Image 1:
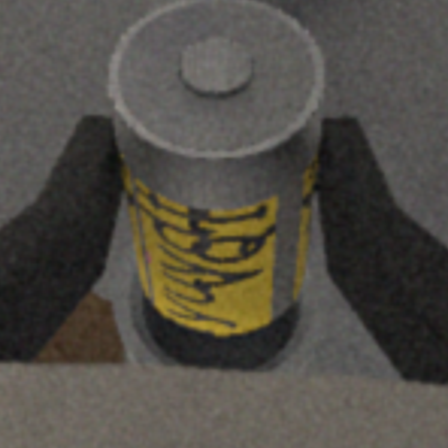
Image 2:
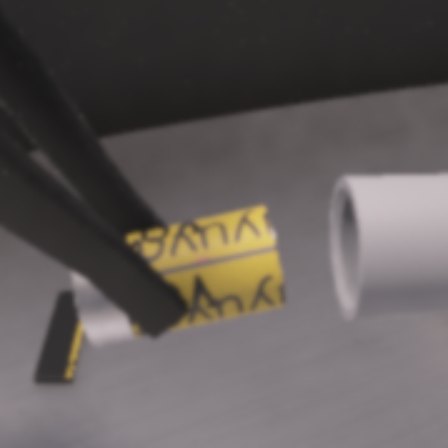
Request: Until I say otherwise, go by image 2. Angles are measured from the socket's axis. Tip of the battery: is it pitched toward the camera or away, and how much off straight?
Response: Toward, 4°
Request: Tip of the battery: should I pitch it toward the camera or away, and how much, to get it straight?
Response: Away, 4°
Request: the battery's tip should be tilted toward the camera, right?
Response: no
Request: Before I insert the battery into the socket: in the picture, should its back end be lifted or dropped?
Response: Lifted
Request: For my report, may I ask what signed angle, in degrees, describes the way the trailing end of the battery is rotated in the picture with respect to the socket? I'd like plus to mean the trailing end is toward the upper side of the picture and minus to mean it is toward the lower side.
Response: -9°
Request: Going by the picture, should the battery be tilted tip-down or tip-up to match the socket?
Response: tip-down
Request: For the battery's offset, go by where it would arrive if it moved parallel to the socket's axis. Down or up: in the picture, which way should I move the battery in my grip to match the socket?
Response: up
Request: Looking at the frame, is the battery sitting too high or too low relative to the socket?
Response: Too low
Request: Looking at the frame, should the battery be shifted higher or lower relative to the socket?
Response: Higher
